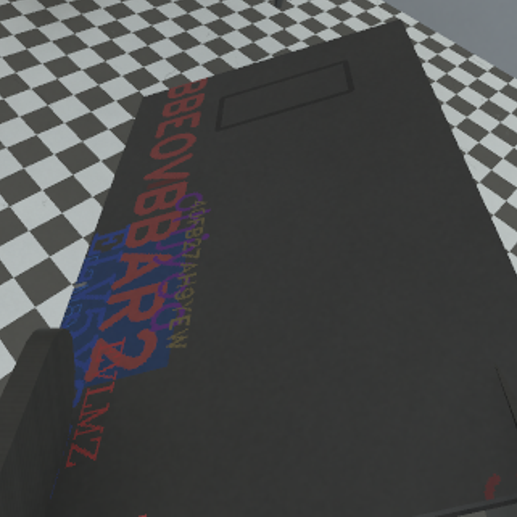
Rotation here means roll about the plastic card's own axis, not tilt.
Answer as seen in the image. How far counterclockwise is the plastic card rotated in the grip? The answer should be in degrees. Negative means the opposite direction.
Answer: 19
